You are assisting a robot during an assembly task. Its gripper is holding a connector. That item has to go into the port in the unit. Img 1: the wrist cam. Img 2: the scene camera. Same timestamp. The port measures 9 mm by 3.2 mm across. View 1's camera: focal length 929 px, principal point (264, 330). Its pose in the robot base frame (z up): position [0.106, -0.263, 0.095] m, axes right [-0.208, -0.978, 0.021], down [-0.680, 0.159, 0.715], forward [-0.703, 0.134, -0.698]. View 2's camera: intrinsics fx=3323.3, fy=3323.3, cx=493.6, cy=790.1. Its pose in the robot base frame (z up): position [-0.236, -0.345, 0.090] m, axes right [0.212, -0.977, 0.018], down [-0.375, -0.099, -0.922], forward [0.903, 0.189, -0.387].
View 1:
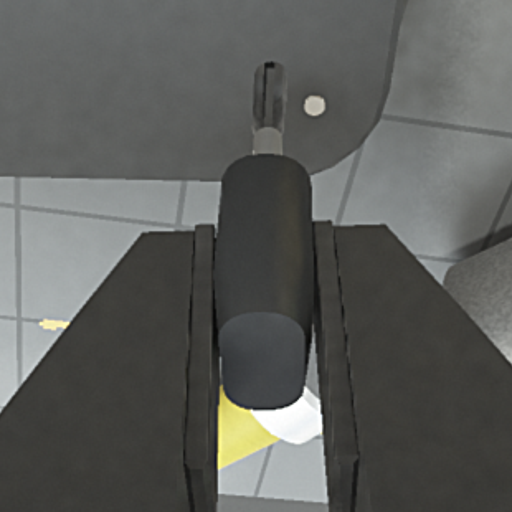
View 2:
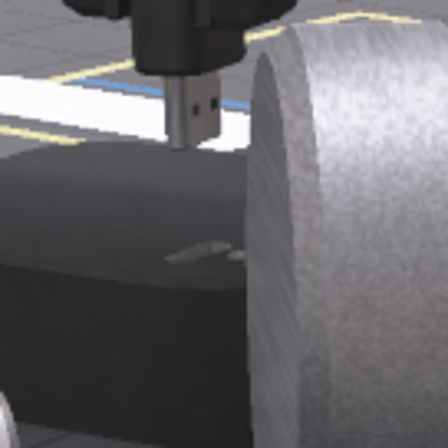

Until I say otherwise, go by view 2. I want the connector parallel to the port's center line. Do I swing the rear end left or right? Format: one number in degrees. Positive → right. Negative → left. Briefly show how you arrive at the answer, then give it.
Tip at (194, 142)
10 mm back along its center line: (188, 32)
If it were straight, that would be at (192, 32)
The difference has a component of 3.9 px left
At about 11.03 px/mm, that's 3.9 / 11.03 = 0.4 mm
Its rear end leans asin(0.4 / 10) = 2° that way, so its tip points right
So: 2
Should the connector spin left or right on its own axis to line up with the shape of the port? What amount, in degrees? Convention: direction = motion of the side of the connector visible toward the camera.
Left, 4°
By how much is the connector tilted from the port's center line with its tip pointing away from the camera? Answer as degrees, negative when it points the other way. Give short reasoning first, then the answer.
Tip at (194, 142)
10 mm back along its center line: (188, 32)
If it were straight, that would be at (192, 32)
The difference has a component of 0.4 px away from the camera
At about 1.95 px/mm, that's 0.4 / 1.95 = 0.2 mm
Its rear end leans asin(0.2 / 10) = 1° that way, so its tip points toward the camera
So: -1
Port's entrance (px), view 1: (269, 103)
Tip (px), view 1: (268, 165)
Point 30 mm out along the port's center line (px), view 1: (279, 320)
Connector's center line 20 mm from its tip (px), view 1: (264, 322)
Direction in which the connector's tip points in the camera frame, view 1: [0.02, -0.71, 0.70]
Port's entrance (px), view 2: (199, 252)
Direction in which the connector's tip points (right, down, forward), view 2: [0.02, 0.93, 0.37]
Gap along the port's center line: 10.2 mm
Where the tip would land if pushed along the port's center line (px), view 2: (196, 251)
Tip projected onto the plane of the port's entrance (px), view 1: (266, 103)
